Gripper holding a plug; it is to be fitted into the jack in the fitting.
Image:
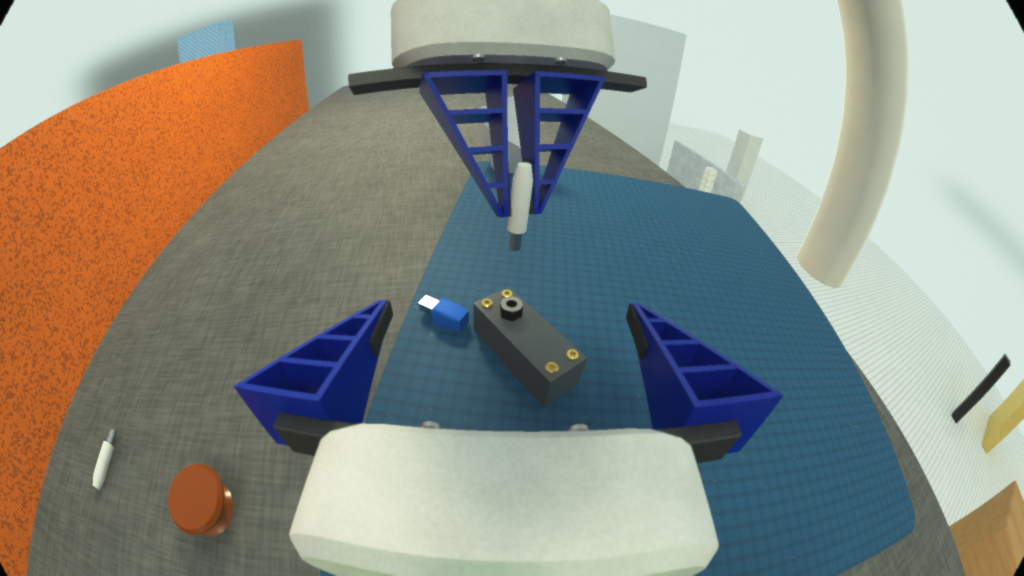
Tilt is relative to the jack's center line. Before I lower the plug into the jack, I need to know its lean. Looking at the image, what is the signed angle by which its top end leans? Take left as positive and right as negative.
-2°

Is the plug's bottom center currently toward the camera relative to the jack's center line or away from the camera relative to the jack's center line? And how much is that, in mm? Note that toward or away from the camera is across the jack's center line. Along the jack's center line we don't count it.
0.4 mm away

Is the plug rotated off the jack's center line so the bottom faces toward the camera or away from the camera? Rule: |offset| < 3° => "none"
none
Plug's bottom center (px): (514, 249)
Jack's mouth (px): (511, 303)
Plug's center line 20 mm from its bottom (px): (519, 211)
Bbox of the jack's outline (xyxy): [505, 299, 517, 307]
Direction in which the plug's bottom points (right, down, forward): [-0.09, 0.75, 0.65]
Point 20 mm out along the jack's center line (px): (514, 274)
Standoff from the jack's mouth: 34.5 mm
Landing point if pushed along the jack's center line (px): (510, 303)
